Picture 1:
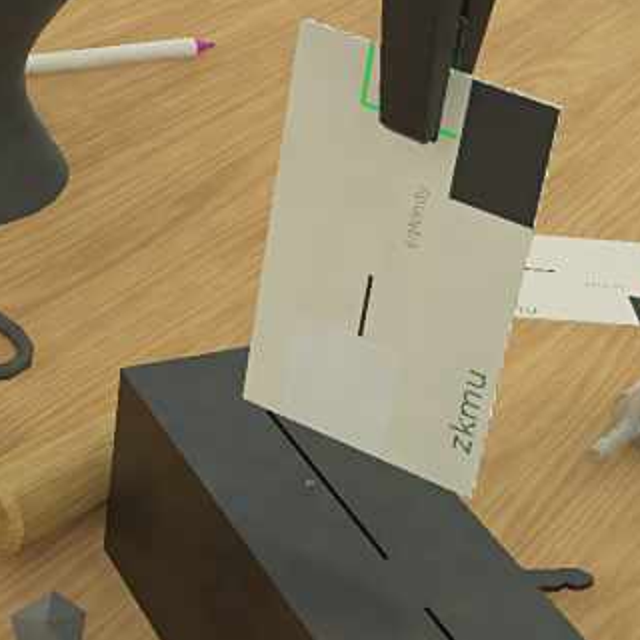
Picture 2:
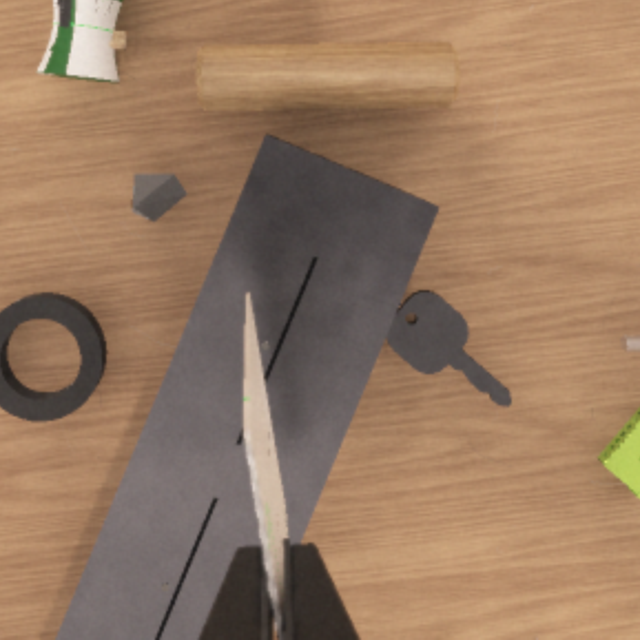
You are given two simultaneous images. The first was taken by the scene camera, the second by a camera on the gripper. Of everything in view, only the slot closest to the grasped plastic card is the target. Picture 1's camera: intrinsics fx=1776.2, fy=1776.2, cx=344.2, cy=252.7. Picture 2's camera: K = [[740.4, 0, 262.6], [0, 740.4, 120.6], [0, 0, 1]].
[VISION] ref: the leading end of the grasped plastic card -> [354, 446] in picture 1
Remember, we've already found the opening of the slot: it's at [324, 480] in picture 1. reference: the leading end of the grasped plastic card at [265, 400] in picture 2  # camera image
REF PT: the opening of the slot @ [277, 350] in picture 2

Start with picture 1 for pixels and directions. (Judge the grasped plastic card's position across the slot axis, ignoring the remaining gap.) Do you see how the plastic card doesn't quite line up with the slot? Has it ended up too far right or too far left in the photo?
It's ended up too far right.

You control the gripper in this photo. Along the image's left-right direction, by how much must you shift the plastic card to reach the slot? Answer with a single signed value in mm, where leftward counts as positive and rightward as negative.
+5.0 mm

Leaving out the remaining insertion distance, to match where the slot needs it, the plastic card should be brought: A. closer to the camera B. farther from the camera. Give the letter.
B

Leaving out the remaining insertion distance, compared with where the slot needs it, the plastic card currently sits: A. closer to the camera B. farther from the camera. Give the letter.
A

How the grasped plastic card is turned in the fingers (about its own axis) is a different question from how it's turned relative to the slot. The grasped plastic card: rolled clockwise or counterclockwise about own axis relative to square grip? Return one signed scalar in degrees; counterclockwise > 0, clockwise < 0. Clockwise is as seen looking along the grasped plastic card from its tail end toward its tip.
6

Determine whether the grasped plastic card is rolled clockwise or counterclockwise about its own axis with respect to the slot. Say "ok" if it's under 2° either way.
counterclockwise

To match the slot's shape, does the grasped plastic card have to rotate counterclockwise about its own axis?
no

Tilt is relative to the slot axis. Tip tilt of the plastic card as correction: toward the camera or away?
As correction, the tip should be tilted 2° away from the camera.

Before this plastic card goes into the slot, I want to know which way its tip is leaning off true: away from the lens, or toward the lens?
Toward the lens
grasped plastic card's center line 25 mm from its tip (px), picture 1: [374, 343]
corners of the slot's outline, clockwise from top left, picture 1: [267, 413], [272, 412], [387, 555], [381, 556]
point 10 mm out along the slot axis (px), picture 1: [330, 442]
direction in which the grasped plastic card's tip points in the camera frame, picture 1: [-0.15, 0.87, 0.46]
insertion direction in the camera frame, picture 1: [-0.14, 0.86, 0.49]
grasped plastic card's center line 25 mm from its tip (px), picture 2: [268, 442]
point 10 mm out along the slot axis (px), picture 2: [277, 362]
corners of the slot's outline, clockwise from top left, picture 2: [312, 259], [316, 261], [241, 441], [237, 439]
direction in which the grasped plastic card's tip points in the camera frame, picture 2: [-0.02, 0.02, 1.00]
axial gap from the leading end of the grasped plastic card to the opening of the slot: 14.9 mm
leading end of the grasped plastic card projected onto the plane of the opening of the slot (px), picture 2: [266, 380]
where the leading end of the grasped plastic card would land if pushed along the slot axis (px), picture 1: [344, 503]
